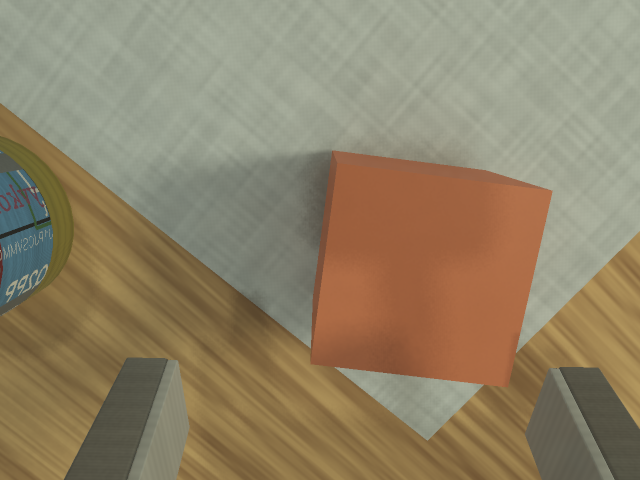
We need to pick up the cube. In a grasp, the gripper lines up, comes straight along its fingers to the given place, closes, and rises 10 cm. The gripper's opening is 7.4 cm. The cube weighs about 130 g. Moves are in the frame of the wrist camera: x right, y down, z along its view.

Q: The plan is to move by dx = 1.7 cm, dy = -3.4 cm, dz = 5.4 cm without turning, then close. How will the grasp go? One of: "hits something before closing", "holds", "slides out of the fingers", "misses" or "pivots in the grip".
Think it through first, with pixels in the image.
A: Open fingertips: (282, 234) and (517, 240)
Their height above the table: 1.9 cm
Way in: clear.
The fingers overlap it by 4.0 cm from their tips.
Width at the pads: 5.5 cm
Once gripped, the pads press on it head-on.
Weight: about 130 g
Center of mass: (409, 254)
The pads can hold that.
Answer: holds

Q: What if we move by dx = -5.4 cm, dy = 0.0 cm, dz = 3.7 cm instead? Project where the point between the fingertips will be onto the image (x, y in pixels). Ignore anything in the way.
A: (158, 358)

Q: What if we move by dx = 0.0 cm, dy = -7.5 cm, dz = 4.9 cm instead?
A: (348, 101)

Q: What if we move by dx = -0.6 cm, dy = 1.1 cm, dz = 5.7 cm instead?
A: (328, 379)
